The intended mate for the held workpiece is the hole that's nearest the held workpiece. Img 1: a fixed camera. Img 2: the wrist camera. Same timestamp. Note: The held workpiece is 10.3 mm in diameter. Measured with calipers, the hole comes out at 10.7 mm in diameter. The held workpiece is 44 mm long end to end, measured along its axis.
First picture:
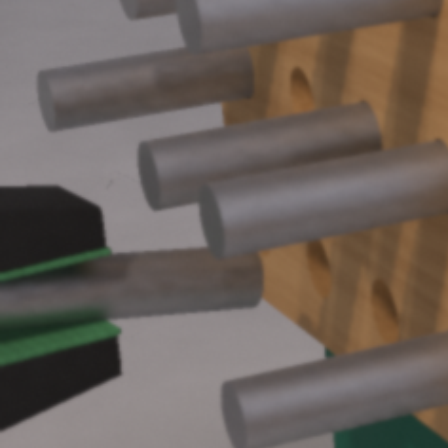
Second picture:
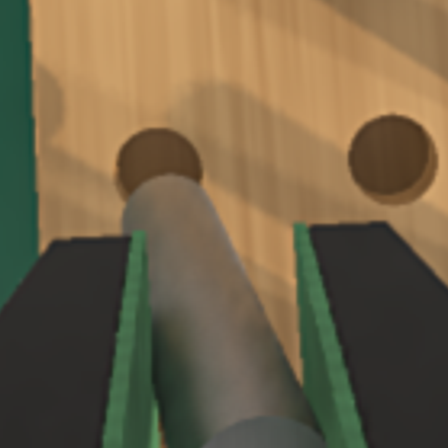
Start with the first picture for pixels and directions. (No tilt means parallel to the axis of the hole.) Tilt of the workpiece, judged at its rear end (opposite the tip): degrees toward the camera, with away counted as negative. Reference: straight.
8.2°
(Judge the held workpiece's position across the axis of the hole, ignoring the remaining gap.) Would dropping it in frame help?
Yes
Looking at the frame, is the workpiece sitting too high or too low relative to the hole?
Too high
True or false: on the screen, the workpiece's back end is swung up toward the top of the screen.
True
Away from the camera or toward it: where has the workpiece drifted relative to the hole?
Toward it
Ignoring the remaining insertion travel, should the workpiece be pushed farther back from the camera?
Yes.
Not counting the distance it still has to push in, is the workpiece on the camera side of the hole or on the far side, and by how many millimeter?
On the camera side, 2.7 mm.
